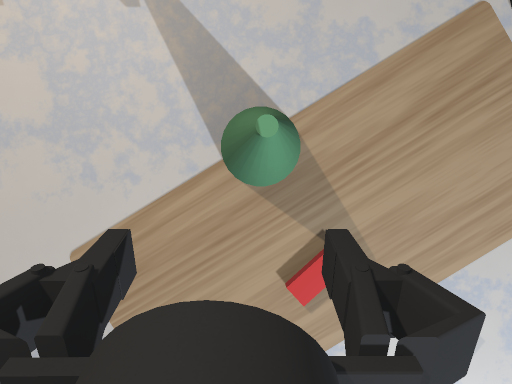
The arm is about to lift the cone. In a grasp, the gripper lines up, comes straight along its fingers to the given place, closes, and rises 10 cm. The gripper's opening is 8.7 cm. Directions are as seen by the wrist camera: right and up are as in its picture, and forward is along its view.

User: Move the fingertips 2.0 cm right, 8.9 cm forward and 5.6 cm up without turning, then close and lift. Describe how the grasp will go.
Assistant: It's held firmly, and lifts cleanly.
